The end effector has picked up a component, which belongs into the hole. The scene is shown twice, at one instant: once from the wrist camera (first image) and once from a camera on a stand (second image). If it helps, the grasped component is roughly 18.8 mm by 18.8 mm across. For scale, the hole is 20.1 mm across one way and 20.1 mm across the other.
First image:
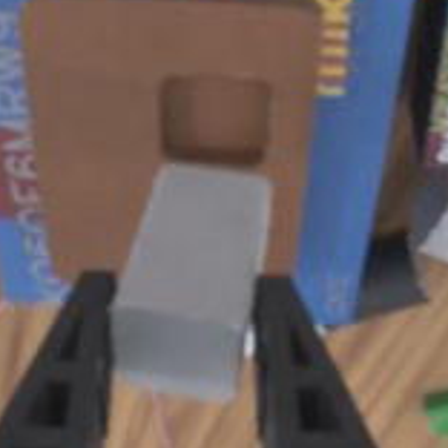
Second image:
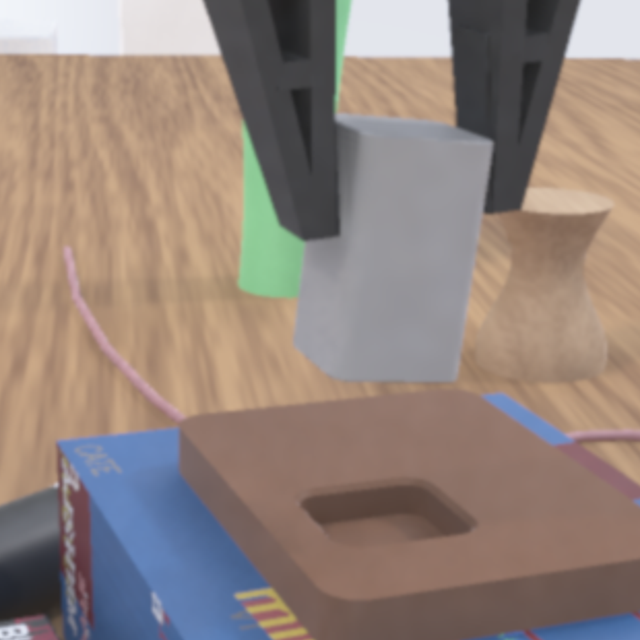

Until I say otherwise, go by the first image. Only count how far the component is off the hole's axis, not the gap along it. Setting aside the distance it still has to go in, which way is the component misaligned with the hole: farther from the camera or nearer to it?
Farther
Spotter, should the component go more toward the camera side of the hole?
Yes
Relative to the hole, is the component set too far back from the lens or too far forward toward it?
Too far back from the lens, 3.4 mm.
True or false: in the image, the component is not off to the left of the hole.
True
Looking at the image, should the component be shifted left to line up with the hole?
Yes
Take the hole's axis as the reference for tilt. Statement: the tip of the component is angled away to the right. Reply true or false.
true
